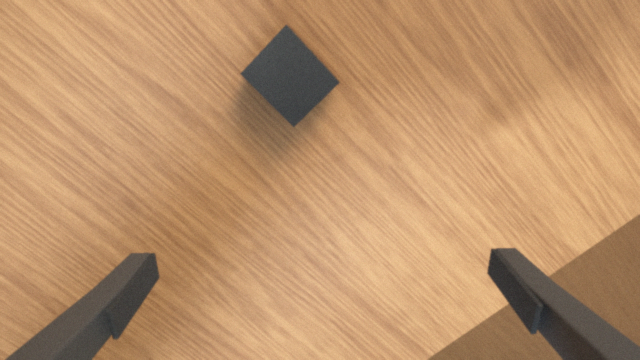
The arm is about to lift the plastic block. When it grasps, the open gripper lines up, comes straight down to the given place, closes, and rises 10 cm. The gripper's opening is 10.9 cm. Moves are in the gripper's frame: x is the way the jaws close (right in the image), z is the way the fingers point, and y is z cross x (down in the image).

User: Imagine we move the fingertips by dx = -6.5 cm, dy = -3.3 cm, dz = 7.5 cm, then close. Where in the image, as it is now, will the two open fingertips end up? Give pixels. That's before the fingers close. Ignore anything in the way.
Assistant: (74, 123) and (298, 120)

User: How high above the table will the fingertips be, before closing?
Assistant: 0.7 cm

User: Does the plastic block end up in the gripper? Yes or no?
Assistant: No

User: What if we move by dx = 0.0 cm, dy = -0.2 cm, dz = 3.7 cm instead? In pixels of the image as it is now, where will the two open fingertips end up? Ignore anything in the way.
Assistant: (192, 212) and (452, 209)

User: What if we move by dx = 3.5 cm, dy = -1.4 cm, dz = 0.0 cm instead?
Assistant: (259, 226) and (604, 221)

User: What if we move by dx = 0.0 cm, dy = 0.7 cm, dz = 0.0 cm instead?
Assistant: (161, 282) and (485, 278)

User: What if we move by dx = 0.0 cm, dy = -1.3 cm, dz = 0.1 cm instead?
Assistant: (152, 228) and (493, 223)

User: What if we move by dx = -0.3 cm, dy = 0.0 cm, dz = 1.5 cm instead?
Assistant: (166, 242) and (463, 238)

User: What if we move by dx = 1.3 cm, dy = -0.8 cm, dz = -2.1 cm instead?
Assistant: (170, 282) and (573, 277)
